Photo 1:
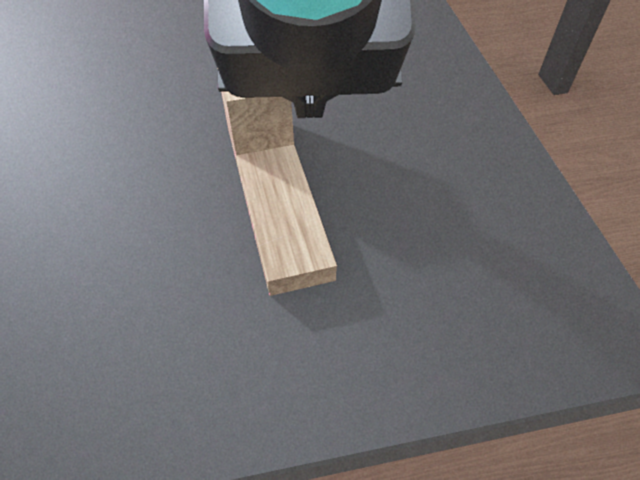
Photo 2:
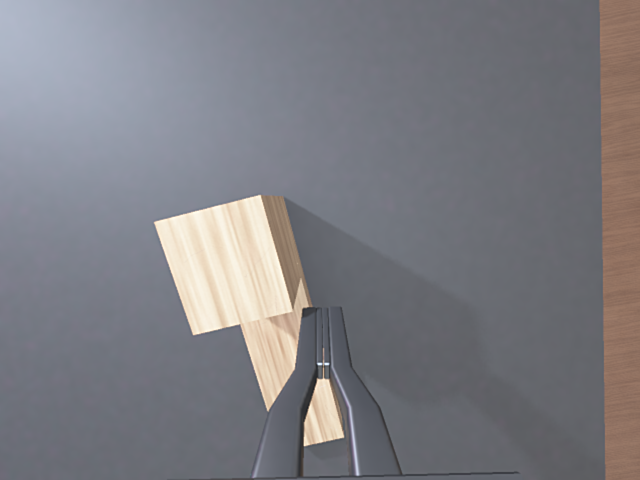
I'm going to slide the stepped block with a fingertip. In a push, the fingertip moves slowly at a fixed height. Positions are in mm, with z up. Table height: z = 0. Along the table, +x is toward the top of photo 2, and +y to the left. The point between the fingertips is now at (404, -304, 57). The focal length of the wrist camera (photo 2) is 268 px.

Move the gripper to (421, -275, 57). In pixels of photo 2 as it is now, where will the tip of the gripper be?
(259, 279)

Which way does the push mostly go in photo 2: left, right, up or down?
left

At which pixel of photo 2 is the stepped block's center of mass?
(265, 298)

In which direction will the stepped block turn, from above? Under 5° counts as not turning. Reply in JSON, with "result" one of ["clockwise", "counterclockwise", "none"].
{"result": "counterclockwise"}

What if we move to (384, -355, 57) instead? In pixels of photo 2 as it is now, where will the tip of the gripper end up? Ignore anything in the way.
(425, 352)

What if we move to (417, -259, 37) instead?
(238, 277)

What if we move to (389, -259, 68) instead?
(220, 356)

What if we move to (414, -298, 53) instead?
(309, 290)

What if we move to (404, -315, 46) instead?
(344, 306)

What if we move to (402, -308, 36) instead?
(329, 302)

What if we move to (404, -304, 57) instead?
(322, 315)
